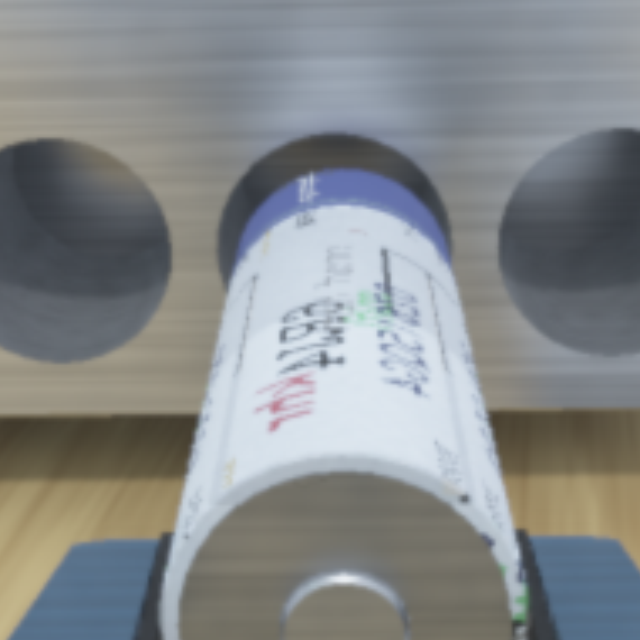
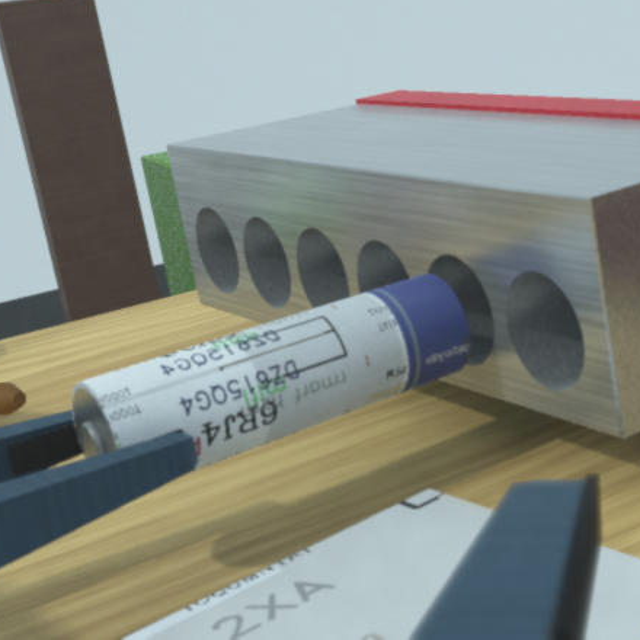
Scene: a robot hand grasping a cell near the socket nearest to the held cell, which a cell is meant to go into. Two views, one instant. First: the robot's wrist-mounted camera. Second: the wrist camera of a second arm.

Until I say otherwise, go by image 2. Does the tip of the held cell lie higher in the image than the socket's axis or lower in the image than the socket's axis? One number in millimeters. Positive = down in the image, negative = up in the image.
1.2
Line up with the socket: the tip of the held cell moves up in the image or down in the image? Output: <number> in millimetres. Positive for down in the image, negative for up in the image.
-1.2
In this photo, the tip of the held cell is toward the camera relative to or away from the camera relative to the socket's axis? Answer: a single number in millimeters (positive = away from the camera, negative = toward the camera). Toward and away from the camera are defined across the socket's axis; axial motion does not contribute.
-0.4
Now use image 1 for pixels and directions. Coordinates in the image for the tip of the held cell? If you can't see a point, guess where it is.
[342, 272]
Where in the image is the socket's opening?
[334, 248]
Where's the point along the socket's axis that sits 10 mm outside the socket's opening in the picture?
[334, 277]
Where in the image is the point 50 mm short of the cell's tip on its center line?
[343, 480]
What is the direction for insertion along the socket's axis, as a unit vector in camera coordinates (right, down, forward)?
[0.03, -0.28, 0.96]
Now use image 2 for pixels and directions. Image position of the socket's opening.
[459, 310]
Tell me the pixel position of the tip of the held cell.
[441, 322]
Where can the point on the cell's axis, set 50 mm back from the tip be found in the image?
[208, 403]
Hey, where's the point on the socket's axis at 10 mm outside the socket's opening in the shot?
[418, 324]
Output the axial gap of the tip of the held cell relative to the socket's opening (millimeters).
5.2 mm
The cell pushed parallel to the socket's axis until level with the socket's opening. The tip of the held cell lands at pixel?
[462, 315]
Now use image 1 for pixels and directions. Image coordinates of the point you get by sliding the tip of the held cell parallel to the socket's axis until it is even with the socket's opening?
[342, 257]
